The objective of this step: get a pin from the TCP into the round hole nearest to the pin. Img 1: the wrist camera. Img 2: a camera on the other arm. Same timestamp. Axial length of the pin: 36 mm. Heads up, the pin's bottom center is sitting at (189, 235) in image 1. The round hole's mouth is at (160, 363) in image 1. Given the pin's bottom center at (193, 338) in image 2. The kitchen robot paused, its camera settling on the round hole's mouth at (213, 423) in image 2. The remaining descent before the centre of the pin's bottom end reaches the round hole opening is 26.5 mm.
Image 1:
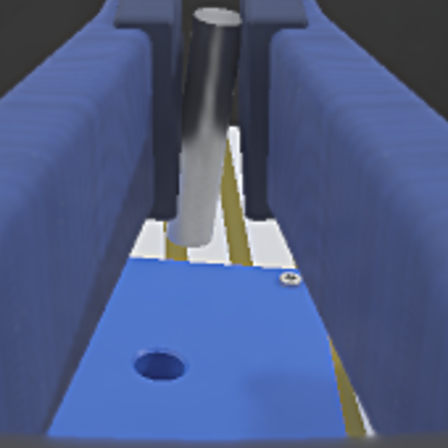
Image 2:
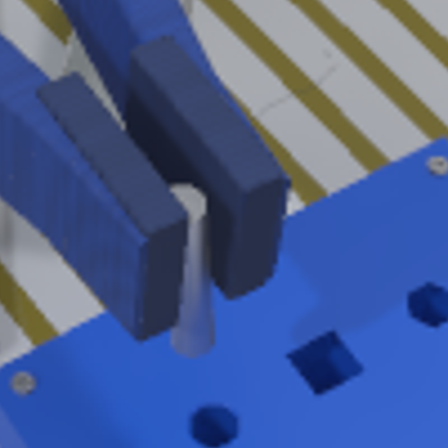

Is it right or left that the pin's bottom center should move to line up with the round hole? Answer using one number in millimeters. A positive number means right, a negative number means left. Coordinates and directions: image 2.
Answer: +3
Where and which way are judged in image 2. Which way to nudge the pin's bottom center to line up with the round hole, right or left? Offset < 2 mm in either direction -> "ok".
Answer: Right
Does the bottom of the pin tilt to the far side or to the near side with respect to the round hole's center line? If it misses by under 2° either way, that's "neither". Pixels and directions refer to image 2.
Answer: neither
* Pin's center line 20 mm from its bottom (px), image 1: (205, 117)
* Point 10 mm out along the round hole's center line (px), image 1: (164, 314)
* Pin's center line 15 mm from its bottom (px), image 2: (188, 285)
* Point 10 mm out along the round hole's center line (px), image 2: (214, 394)
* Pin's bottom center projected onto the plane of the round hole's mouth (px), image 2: (194, 421)
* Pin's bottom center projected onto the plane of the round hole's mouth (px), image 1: (174, 372)
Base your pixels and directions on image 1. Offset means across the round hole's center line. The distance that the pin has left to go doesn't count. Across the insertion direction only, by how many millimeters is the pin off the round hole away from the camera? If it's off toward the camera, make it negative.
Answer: -2 mm
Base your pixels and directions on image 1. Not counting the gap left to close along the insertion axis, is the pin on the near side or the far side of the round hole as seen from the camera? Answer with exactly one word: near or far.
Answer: near
